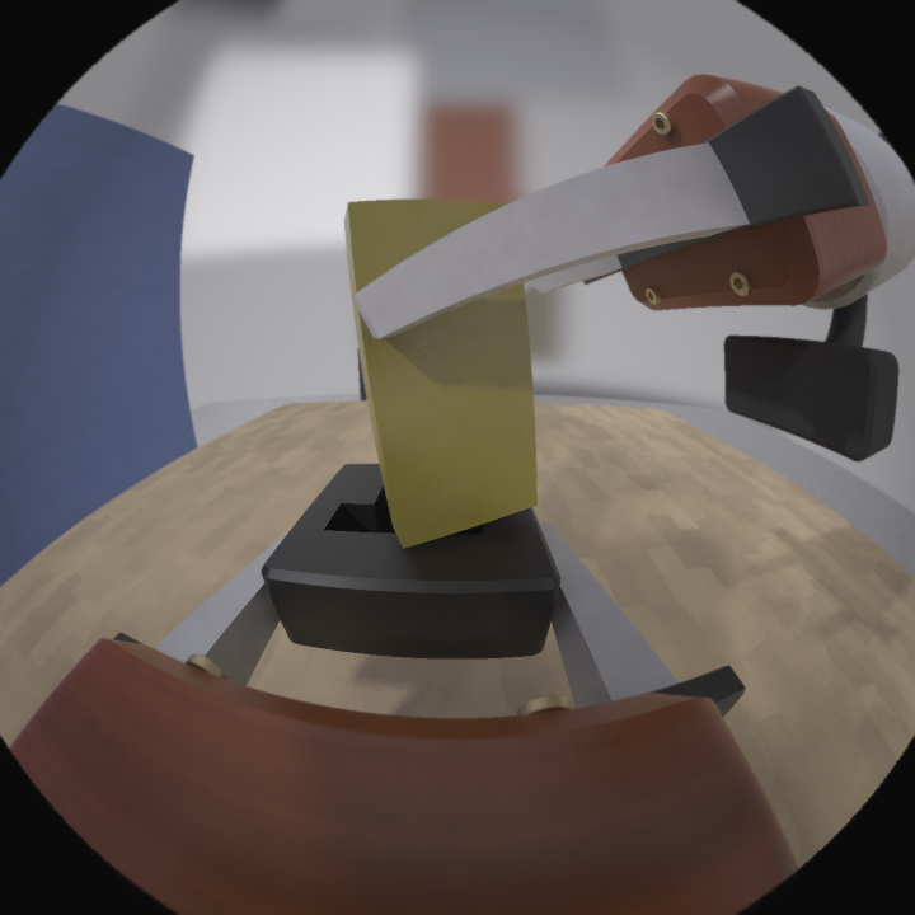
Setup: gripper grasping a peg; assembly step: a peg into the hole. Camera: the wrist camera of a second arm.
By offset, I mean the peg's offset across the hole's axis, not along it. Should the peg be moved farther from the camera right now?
Yes
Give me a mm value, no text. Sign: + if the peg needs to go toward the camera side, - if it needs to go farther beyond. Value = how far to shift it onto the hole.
-4
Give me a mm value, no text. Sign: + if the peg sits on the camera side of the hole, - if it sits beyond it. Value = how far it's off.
4
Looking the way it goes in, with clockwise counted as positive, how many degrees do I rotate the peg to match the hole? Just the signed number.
+22
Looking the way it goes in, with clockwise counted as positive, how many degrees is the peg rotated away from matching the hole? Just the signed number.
-22
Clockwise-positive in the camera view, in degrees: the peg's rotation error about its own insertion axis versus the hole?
-22°
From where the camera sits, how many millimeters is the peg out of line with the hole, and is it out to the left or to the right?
9 mm, to the right
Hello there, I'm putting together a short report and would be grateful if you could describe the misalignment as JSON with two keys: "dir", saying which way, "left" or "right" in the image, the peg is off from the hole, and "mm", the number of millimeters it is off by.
{"dir": "right", "mm": 9}
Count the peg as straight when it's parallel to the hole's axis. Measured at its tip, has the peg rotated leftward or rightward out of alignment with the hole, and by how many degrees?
Rightward, 7°
